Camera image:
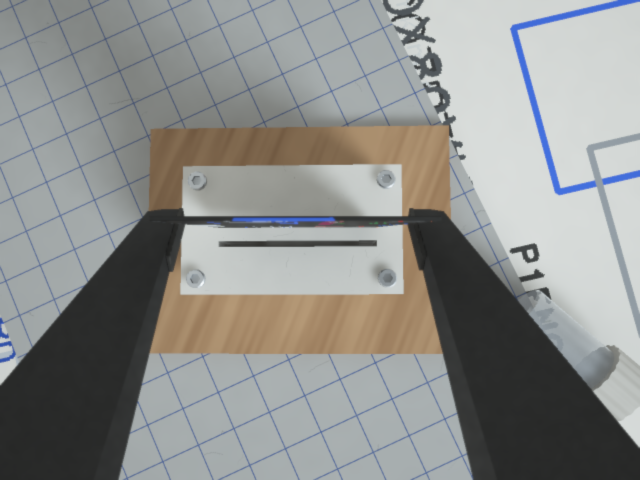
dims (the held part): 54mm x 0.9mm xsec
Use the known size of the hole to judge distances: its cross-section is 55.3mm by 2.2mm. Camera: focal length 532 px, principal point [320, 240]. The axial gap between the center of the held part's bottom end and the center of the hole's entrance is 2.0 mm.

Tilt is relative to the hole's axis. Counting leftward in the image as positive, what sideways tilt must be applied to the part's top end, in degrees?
4°
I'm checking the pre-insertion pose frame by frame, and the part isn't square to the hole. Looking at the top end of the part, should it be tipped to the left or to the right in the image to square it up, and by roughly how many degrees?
To the left, about 4°
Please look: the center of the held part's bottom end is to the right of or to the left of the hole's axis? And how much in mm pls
Right, 0.2 mm
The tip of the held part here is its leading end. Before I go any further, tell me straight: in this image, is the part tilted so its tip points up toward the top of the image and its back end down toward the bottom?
Yes
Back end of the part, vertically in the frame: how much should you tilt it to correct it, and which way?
5°, up
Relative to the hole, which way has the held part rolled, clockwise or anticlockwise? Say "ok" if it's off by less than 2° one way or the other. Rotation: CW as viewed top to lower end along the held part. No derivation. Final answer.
ok
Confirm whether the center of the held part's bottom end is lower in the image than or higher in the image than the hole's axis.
Higher
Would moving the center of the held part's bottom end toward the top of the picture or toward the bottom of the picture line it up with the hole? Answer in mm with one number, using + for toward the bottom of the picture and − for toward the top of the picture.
5.9
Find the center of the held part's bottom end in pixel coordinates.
[297, 226]
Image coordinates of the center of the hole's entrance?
[297, 243]
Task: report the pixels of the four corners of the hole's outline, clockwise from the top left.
[219, 241], [376, 240], [376, 246], [219, 247]
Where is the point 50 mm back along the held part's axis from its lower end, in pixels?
[297, 223]
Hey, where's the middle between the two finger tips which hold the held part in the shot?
[297, 215]
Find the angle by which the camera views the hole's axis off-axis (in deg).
6°
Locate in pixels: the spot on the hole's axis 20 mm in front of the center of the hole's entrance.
[292, 238]
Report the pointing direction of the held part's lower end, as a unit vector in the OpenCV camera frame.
[-0.04, -0.01, 1.00]
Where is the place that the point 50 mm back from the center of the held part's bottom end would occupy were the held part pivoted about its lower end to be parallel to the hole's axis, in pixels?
[283, 204]
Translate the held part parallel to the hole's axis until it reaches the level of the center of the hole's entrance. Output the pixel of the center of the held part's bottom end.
[298, 227]
